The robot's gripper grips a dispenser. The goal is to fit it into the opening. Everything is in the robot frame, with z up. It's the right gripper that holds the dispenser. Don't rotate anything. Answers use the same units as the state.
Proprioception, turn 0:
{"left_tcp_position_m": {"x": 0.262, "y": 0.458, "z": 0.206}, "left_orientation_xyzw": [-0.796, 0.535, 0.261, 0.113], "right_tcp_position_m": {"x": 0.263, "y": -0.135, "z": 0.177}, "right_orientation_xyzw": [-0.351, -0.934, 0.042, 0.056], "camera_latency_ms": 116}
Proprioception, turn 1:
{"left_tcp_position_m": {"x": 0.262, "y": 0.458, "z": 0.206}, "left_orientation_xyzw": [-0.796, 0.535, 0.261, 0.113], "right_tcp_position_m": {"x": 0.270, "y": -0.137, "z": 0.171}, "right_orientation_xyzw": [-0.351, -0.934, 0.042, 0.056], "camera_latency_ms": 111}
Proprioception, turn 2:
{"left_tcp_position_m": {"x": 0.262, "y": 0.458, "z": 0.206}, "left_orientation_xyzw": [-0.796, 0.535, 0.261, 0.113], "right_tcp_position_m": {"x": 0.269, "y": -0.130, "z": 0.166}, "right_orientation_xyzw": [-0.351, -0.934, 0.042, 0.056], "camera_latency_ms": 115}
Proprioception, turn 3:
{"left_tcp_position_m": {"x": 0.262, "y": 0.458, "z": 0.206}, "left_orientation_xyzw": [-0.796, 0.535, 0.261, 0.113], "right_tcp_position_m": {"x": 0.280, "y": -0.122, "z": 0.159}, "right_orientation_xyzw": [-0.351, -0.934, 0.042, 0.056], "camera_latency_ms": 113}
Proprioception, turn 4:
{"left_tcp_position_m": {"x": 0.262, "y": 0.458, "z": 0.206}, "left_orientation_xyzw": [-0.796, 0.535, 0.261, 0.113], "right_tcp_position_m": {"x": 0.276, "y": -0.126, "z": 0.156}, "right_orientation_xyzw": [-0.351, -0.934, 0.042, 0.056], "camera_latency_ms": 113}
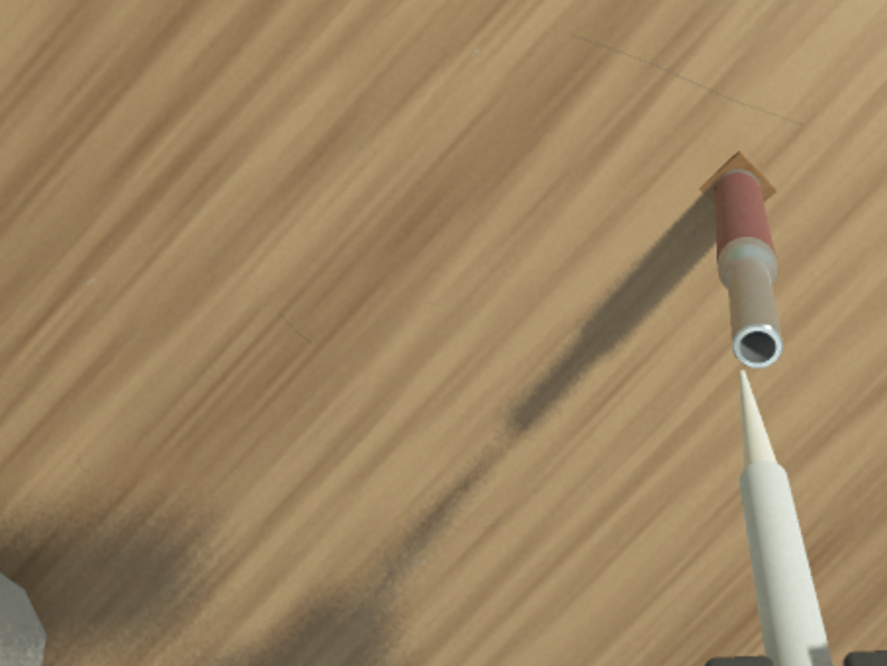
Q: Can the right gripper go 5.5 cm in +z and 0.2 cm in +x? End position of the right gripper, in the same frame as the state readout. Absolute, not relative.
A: {"x": 0.278, "y": -0.126, "z": 0.211}
